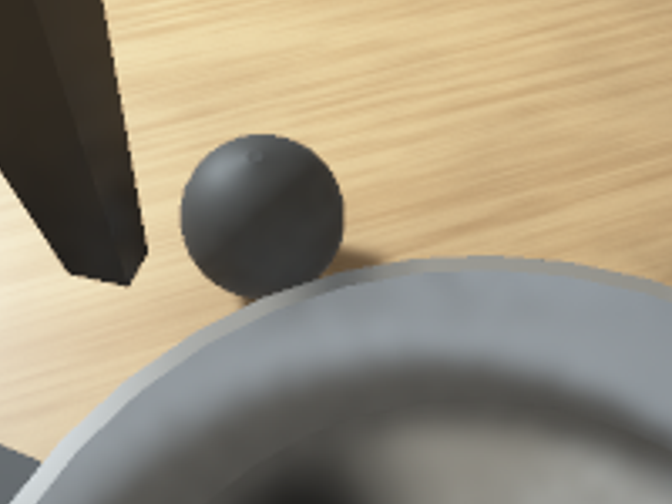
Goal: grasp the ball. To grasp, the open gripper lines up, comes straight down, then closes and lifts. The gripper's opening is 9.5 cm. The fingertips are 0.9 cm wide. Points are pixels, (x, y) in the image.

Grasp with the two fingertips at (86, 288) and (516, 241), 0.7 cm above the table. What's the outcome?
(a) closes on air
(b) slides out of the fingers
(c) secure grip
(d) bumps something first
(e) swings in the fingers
c
